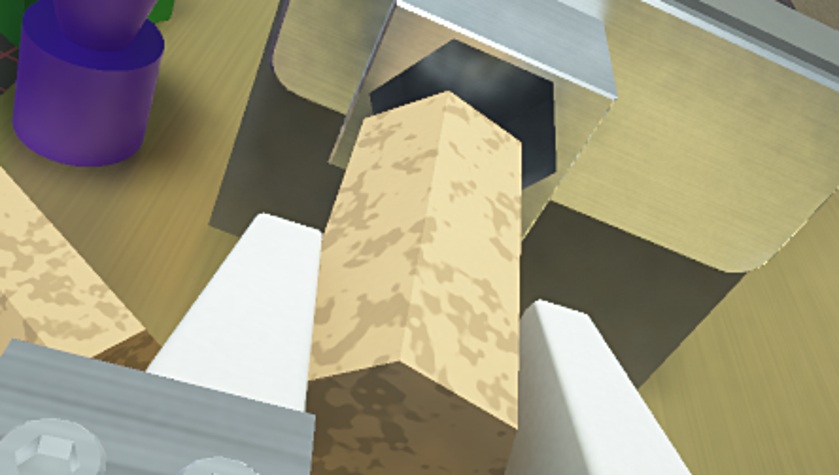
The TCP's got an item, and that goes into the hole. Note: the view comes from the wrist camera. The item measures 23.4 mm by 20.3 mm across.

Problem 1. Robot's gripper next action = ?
Roll the item 14 degrees counterclockwise, as seen from its back end. Move the item 2.8 mm right and 4.0 mm closer to the camera. Then guide it straight in.
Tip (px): [437, 168]
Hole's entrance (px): [464, 133]
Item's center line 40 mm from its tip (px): [392, 422]
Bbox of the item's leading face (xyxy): [359, 94, 519, 233]
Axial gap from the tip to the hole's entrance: 3.2 mm
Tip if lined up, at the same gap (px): [463, 146]
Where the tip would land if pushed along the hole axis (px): [439, 155]
